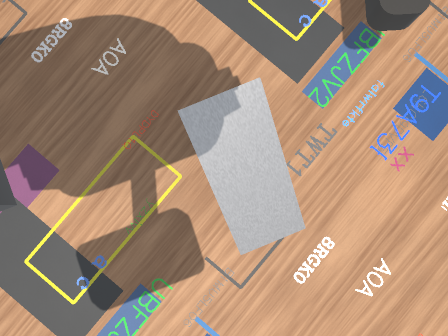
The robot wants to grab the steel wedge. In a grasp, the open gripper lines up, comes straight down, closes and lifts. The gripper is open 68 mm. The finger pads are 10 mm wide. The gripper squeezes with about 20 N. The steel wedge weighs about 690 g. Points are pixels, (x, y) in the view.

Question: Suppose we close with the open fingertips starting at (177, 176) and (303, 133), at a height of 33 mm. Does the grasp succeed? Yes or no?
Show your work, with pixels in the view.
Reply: Way in: clear.
The fingers overlap it by 3 mm from their tips.
Width at the pads: 41 mm
Once gripped, the pads press on it about 5° from head-on.
Weight: about 690 g
Center of mass: (240, 157), 3 mm horizontally from the middle of where it's gripped
The pads can hold that.
Answer: Yes
